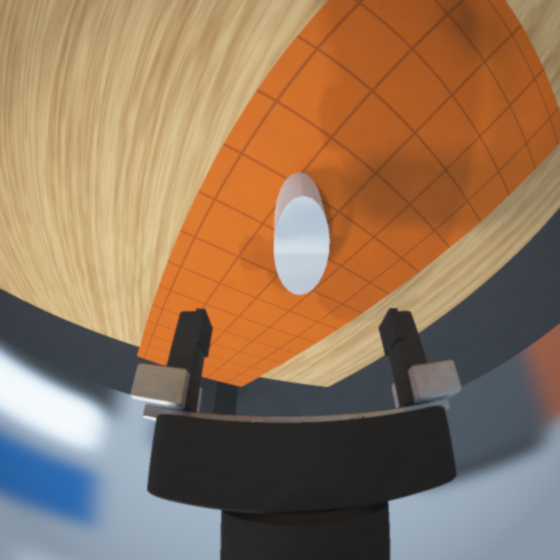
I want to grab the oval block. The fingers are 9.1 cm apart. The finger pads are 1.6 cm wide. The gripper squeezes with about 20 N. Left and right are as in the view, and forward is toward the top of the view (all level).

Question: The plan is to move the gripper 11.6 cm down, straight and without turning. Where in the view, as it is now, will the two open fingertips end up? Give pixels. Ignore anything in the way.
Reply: [237, 201] and [344, 203]

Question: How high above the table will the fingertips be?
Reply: -1.8 cm

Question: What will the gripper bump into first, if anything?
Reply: The table
